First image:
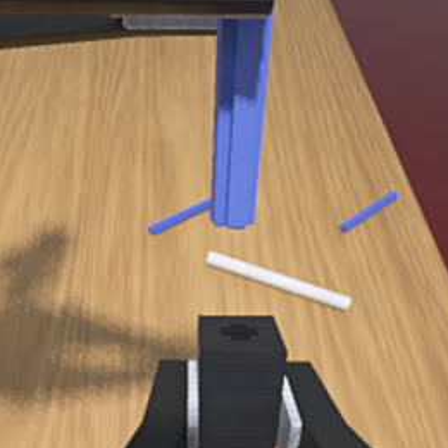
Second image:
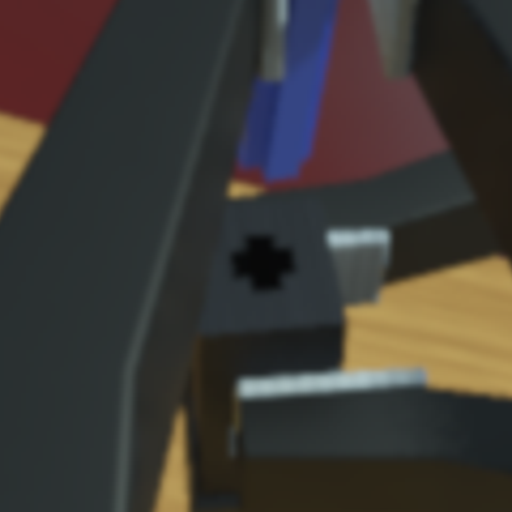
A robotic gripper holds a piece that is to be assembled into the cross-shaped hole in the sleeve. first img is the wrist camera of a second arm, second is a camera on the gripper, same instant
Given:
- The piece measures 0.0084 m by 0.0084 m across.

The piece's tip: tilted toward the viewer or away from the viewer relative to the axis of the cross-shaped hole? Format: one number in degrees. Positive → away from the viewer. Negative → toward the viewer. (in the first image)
5.3

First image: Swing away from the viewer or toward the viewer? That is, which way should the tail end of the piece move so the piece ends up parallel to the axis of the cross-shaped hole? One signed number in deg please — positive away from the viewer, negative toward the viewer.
5.3

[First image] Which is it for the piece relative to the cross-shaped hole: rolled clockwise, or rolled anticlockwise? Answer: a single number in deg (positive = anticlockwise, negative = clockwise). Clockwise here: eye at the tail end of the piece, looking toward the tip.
9.7
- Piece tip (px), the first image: (231, 223)
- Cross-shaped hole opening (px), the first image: (239, 331)
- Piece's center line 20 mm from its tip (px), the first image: (238, 116)
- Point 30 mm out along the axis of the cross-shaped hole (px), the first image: (248, 199)
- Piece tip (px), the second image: (270, 153)
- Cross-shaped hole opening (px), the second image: (263, 262)
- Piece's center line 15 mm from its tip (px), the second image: (284, 63)
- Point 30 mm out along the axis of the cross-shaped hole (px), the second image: (267, 105)
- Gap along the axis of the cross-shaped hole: 25 mm
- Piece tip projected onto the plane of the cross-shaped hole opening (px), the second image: (266, 283)
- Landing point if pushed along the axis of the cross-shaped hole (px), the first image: (225, 331)

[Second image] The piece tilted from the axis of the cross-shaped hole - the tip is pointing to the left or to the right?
Left

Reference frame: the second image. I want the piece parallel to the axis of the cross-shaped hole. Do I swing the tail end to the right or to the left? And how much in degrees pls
5.2° left

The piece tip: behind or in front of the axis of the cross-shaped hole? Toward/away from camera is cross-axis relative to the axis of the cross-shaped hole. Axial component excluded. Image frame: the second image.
In front

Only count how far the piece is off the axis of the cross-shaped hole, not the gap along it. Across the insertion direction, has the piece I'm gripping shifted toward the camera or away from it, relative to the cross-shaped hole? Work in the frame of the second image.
It has shifted toward the camera.
